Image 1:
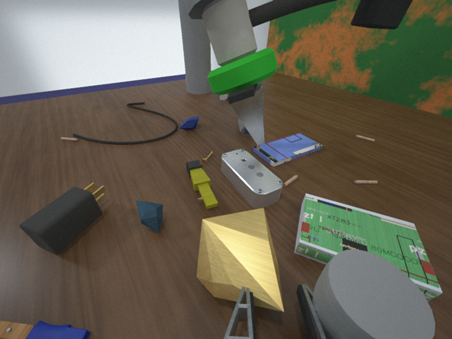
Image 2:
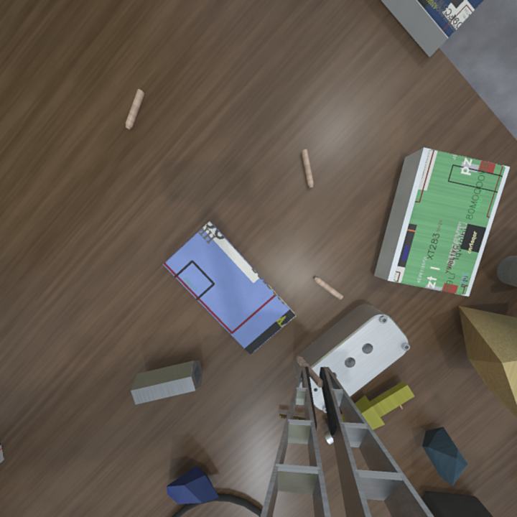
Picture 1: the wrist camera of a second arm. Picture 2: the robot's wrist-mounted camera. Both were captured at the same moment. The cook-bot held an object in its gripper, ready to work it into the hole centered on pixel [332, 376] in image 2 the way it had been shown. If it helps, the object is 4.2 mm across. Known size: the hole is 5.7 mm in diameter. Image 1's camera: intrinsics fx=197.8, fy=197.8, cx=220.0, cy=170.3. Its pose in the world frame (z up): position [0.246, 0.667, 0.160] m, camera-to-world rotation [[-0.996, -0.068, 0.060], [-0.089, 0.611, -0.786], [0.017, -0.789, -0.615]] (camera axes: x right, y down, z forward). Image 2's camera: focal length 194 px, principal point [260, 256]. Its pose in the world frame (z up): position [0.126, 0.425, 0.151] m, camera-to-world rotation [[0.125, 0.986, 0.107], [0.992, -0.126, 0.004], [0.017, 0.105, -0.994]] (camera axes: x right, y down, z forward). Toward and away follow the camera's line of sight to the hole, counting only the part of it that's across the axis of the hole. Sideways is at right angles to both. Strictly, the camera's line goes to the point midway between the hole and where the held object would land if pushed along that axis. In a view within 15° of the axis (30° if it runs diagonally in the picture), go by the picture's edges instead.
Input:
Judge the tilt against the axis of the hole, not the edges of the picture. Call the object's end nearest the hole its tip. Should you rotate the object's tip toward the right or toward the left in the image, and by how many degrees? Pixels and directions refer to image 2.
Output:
Toward the right, 16.1°
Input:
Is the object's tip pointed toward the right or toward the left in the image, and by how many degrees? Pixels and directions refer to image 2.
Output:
Toward the left, 16.1°
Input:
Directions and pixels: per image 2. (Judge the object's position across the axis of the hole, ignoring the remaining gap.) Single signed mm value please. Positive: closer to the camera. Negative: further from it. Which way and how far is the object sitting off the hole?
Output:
24.2
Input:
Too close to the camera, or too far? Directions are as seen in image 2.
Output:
Too close.
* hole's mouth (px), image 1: [243, 160]
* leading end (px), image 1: [257, 150]
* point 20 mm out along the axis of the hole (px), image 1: [245, 145]
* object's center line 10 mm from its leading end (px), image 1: [258, 145]
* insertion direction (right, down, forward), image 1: [-0.02, 0.79, 0.61]
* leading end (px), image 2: [297, 357]
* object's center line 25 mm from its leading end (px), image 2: [318, 381]
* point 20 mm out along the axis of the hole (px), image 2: [345, 399]
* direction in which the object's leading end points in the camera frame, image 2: [-0.31, -0.08, 0.95]
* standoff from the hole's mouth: 0.5 mm
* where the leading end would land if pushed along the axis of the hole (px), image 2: [297, 356]
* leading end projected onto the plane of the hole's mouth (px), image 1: [257, 150]
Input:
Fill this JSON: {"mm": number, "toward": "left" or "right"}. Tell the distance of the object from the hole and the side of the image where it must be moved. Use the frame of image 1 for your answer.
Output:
{"mm": 15.7, "toward": "left"}
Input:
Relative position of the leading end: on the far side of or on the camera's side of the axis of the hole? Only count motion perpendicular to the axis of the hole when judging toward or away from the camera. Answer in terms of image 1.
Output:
far side
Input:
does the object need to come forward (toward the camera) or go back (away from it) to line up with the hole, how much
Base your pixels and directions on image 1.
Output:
forward, 25.4 mm
